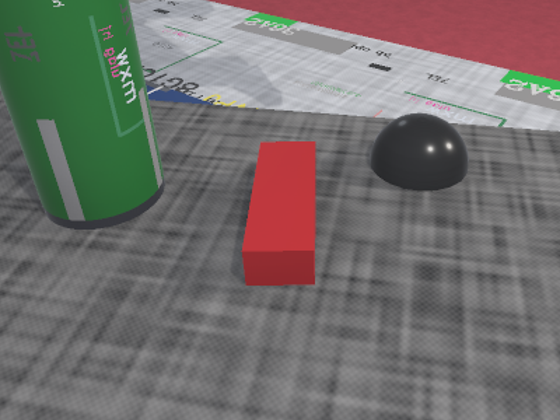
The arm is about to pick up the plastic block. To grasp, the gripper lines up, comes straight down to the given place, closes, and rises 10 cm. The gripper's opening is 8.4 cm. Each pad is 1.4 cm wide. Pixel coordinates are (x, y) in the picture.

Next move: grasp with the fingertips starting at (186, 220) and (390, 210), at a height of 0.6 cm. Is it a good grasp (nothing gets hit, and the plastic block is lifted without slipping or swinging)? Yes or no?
Yes
